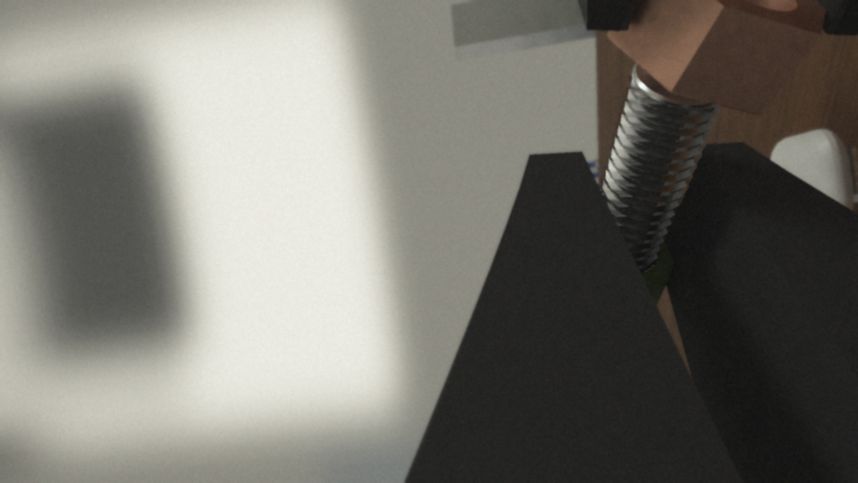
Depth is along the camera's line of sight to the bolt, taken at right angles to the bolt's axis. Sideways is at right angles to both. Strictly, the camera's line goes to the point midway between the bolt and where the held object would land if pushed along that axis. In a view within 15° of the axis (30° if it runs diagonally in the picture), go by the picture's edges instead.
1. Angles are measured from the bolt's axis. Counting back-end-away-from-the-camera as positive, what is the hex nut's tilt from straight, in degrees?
9 degrees
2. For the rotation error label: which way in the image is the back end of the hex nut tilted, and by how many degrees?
Right, 12°
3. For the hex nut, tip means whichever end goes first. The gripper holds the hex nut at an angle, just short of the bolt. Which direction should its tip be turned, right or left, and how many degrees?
Right, 12 degrees
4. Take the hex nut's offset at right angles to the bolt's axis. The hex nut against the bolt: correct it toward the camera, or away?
away
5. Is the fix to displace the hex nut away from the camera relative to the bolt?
Yes
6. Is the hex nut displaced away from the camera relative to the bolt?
No
